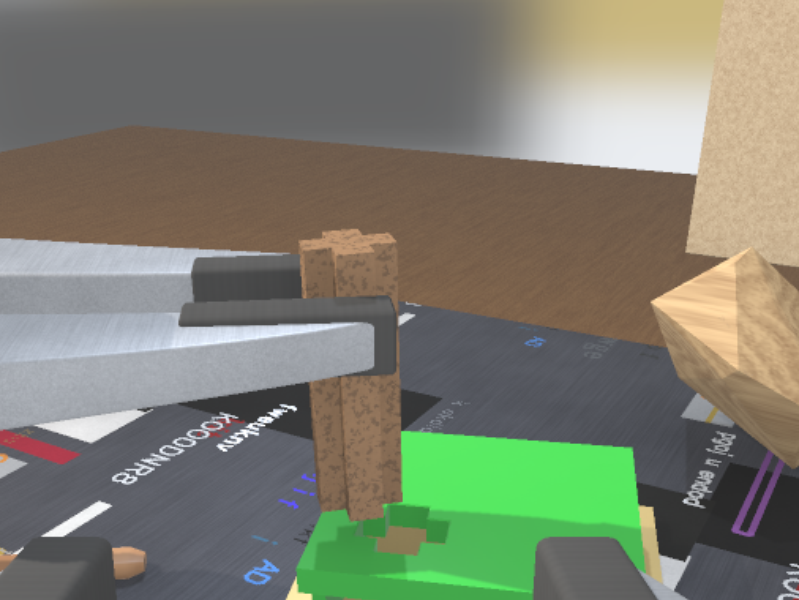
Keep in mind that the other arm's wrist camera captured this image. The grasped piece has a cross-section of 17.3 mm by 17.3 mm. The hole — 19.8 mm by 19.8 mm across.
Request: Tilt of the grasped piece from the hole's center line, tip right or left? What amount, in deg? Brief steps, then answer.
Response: Tip at [359, 498]
50 mm back along its center line: [348, 270]
If it were straight, that would be at [353, 270]
The difference has a component of 5.3 px left
At about 5.31 px/mm, that's 5.3 / 5.31 = 1.0 mm
Its back end leans asin(1.0 / 50) = 1° that way, so its tip points right
Answer: Right, 1°
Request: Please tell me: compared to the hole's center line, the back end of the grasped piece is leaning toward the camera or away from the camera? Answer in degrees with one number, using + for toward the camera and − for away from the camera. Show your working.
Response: Tip at [359, 498]
50 mm back along its center line: [348, 270]
If it were straight, that would be at [353, 270]
The difference has a component of 0.3 px away from the camera
At about 1.57 px/mm, that's 0.3 / 1.57 = 0.2 mm
Its back end leans asin(0.2 / 50) = 0° that way
Answer: 0
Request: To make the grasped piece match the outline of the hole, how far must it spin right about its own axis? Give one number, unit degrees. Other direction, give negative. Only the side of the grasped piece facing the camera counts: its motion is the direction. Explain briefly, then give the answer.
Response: Across its tip, its midline runs from [319, 504] to [398, 493]
Matched to the hole, that would run from [320, 496] to [399, 501]
So it's rolled about 22° right
Answer: -22
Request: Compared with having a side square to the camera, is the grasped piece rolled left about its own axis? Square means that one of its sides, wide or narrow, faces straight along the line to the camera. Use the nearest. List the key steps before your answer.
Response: Across its tip, its midline runs from [319, 504] to [398, 493]
Square to the camera, that would run from [319, 500] to [399, 497]
So it's rolled about 9° right
Answer: No
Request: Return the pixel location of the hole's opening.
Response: [402, 527]
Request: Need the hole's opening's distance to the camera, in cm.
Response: 20.3 cm
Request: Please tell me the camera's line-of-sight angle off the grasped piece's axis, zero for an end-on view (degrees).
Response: 60°
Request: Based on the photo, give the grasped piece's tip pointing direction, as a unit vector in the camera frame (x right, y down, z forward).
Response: [0.04, 0.88, 0.48]
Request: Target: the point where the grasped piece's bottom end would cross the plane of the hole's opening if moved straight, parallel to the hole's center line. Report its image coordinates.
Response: [360, 530]
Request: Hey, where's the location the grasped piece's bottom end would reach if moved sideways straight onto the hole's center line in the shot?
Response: [402, 495]
